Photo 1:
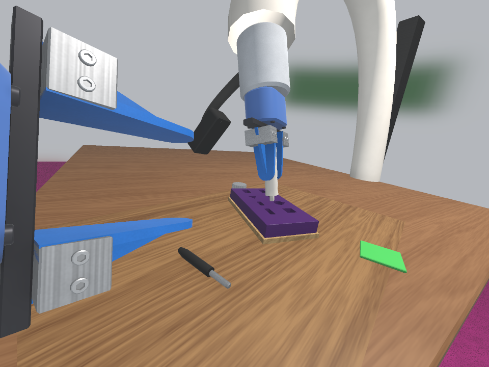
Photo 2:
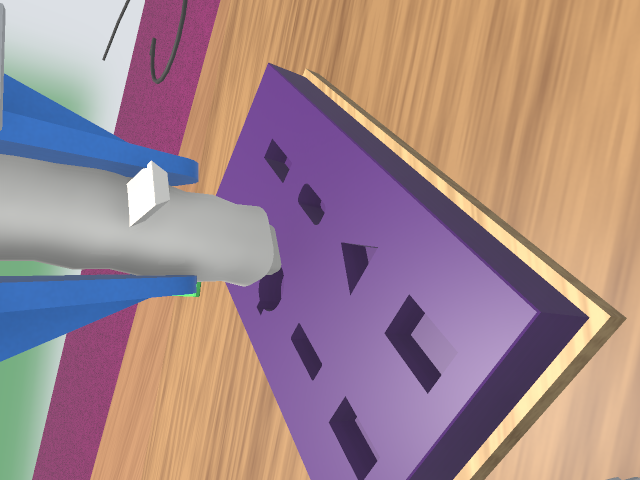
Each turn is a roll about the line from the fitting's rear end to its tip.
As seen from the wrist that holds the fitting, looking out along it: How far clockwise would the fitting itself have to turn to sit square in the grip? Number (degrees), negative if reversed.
22
